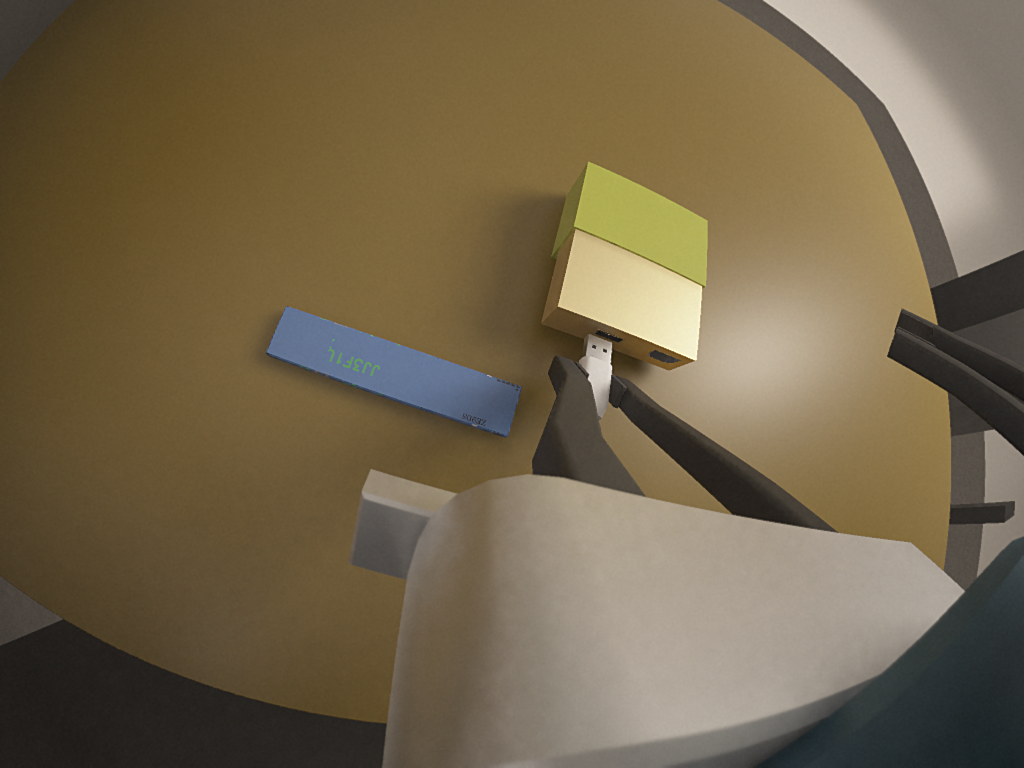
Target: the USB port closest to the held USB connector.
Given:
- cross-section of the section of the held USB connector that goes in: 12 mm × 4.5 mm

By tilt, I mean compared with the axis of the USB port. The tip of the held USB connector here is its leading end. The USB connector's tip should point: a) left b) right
b
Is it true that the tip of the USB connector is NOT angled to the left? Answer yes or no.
no
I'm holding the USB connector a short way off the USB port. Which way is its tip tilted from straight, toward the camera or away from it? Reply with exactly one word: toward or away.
away
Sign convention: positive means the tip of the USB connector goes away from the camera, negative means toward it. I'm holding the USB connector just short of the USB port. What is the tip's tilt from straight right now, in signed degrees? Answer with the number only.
11
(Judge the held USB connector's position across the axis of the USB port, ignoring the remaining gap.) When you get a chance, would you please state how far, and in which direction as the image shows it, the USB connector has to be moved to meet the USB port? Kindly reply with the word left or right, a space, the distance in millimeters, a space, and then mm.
right 4.3 mm
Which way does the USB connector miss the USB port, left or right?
left
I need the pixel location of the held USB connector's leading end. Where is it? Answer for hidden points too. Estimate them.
(598, 340)
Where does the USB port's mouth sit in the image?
(608, 336)
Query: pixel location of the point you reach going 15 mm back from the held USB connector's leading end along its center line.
(595, 369)
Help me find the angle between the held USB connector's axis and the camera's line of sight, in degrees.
56
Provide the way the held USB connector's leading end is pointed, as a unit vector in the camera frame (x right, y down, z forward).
[0.20, -0.88, 0.44]
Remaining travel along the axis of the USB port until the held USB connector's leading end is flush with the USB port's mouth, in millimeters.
3.4 mm
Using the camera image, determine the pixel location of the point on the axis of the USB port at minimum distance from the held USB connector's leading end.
(607, 343)
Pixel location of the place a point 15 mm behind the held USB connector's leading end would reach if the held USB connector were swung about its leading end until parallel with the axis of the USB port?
(592, 371)
